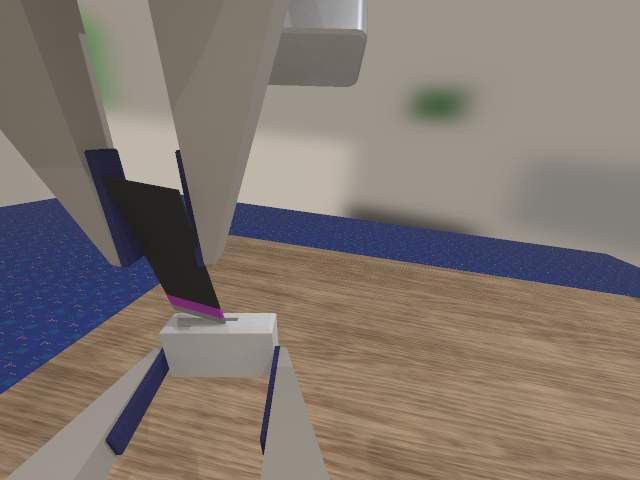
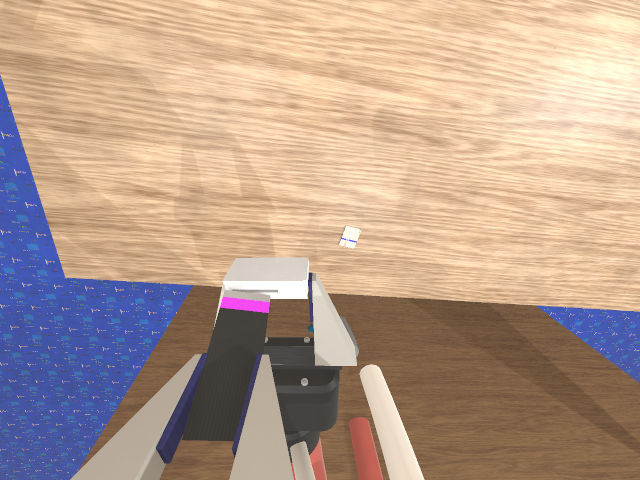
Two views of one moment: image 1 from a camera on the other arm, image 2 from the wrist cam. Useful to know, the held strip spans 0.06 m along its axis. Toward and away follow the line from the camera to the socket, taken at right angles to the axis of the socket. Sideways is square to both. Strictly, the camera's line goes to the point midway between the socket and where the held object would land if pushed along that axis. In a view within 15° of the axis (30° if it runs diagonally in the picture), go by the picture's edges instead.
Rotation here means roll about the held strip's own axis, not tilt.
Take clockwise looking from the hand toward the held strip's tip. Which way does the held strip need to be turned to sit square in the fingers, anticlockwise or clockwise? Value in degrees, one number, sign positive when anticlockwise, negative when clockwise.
+16
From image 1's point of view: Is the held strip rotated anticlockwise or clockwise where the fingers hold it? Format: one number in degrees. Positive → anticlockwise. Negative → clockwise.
-16
